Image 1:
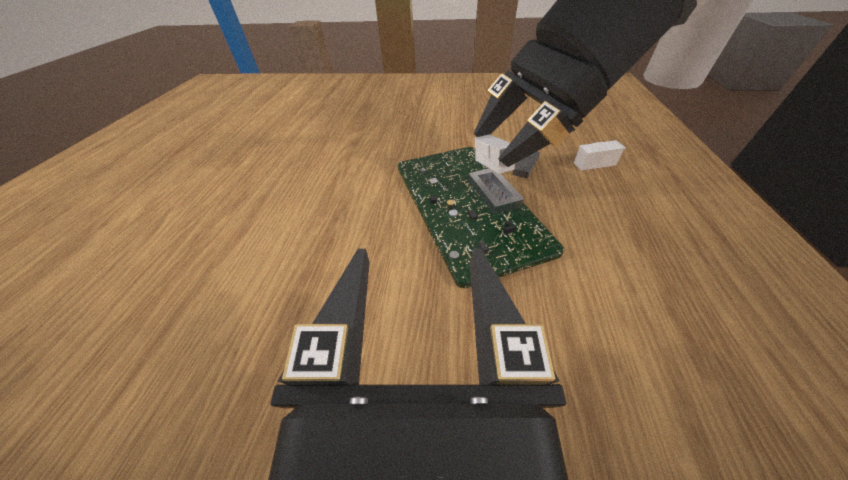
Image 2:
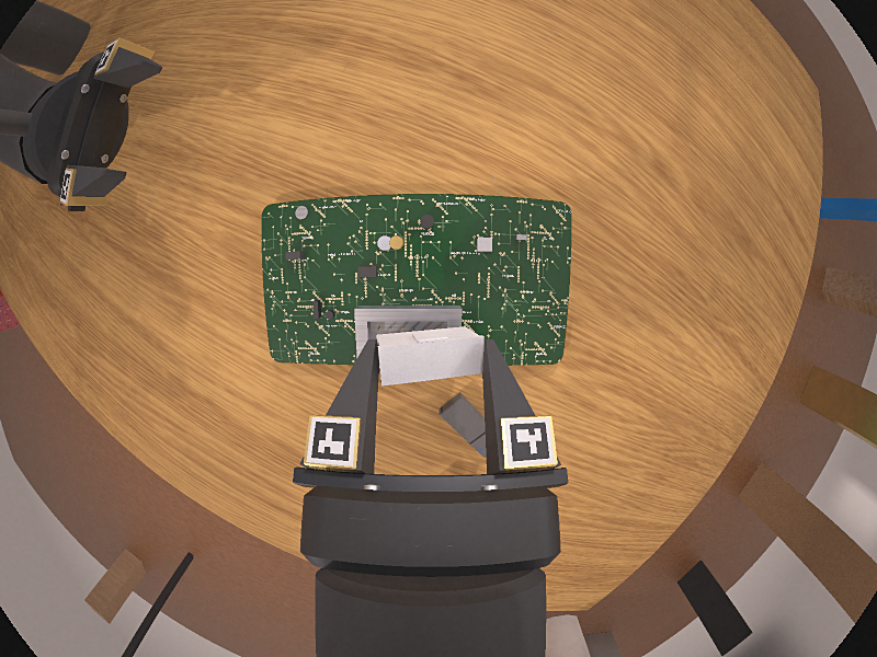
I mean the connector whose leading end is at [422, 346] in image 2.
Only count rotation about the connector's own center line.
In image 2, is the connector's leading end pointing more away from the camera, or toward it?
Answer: Away
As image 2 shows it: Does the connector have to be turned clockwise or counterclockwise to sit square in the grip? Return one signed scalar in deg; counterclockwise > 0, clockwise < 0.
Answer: -3
